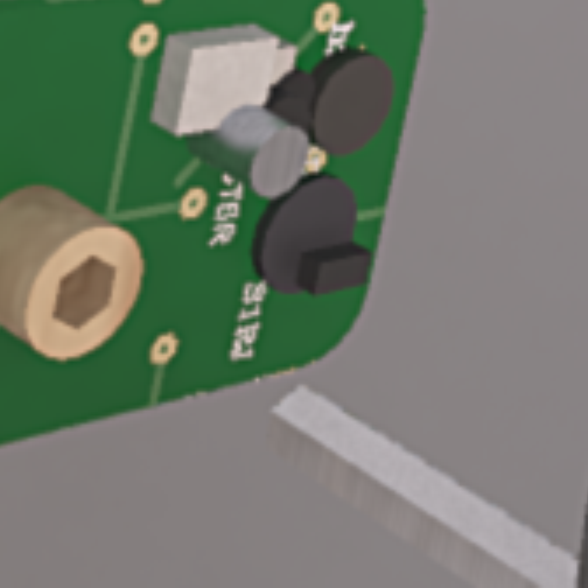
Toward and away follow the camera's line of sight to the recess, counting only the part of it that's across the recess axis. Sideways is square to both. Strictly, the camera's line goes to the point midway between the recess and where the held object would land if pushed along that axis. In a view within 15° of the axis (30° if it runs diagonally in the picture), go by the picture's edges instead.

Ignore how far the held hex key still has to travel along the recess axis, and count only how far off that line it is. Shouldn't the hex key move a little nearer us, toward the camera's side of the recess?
Yes
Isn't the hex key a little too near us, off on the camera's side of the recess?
No
